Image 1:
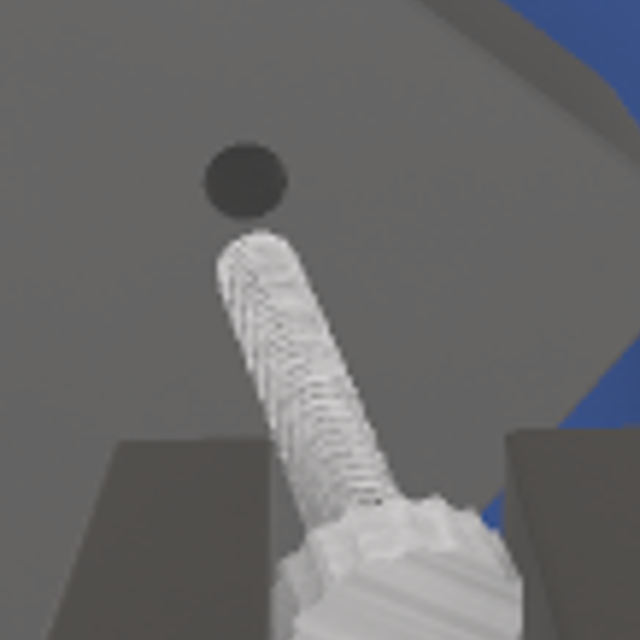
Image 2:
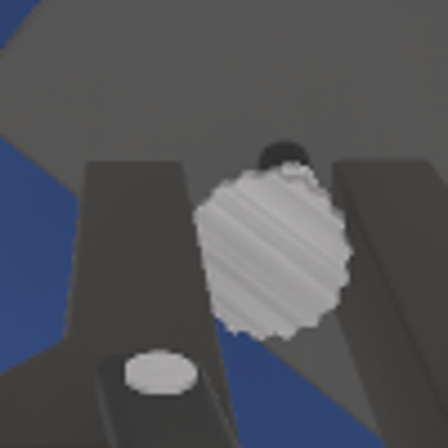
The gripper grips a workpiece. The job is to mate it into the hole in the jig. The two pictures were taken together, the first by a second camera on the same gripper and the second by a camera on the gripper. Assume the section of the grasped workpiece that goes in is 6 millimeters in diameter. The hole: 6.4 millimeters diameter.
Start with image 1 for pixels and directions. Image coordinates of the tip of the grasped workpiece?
(256, 266)
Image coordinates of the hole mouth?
(245, 182)
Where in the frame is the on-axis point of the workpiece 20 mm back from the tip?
(321, 432)
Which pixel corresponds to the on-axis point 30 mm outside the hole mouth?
(278, 370)
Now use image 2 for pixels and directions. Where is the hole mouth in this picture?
(284, 166)
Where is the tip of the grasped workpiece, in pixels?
(293, 189)
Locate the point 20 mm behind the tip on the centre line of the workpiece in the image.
(281, 218)
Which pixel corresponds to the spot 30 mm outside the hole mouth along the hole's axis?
(302, 237)
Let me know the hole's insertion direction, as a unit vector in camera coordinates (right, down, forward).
[0.07, -0.23, 0.97]
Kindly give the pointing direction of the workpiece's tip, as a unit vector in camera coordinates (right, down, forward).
[0.19, -0.12, 0.97]
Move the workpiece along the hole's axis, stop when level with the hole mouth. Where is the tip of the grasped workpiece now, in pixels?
(285, 160)
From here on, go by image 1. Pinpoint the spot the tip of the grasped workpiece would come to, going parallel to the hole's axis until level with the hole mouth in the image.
(243, 190)
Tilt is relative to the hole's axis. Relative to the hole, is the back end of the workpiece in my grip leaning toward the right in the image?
Yes
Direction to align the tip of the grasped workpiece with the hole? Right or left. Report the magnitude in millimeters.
0.2 mm right
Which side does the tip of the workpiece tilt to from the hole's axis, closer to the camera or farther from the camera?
closer
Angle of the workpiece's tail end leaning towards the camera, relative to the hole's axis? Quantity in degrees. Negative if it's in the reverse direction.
-7
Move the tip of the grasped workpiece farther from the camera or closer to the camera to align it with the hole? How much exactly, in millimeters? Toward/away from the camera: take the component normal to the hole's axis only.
0.7 mm closer
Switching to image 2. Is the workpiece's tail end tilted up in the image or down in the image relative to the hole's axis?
up
